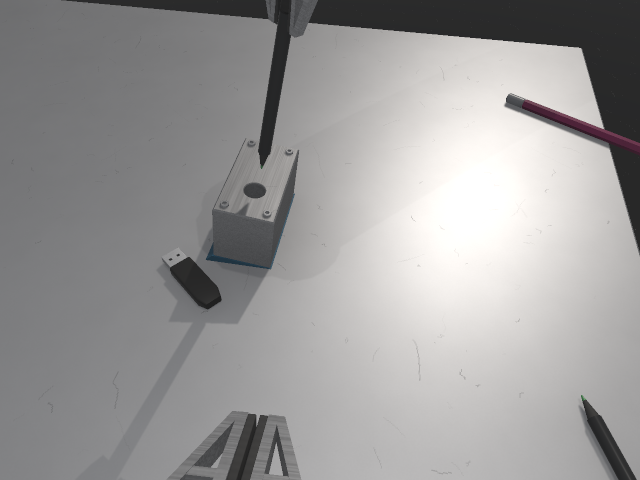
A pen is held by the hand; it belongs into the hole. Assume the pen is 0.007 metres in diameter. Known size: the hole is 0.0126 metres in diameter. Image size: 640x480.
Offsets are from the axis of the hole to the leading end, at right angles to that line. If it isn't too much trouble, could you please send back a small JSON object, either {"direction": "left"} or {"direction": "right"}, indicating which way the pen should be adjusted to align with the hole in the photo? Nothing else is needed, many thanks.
{"direction": "left"}

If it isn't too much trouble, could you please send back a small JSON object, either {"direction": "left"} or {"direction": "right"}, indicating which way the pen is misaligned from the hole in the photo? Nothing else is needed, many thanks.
{"direction": "right"}

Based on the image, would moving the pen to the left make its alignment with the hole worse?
No

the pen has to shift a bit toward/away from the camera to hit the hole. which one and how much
toward, 3 mm

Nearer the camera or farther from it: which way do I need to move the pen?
Nearer the camera.

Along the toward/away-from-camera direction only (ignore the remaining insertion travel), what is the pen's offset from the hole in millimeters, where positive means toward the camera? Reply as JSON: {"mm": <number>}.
{"mm": -3}

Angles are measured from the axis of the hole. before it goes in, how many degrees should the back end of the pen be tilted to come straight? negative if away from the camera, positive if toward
+3°

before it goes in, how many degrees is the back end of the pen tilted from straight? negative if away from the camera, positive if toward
-3°

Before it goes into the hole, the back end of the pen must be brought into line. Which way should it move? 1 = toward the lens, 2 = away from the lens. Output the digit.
1

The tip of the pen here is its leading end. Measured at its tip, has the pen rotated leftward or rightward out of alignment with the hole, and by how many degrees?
Leftward, 5°
